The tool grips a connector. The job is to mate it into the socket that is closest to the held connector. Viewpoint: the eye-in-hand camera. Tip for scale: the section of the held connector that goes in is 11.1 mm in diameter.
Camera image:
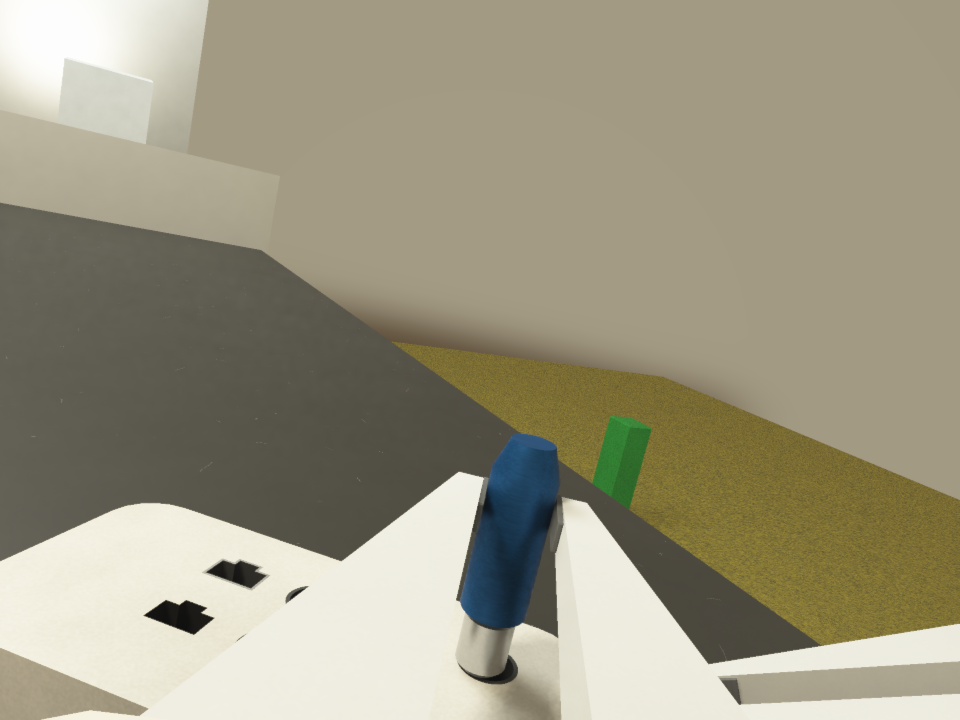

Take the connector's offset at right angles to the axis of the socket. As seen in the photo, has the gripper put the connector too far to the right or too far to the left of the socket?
It has put it too far to the left.
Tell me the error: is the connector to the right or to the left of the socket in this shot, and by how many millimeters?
To the left, 1.7 millimeters
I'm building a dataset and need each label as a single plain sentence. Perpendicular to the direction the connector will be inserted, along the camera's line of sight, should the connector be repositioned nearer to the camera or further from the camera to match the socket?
It should be repositioned further from the camera.
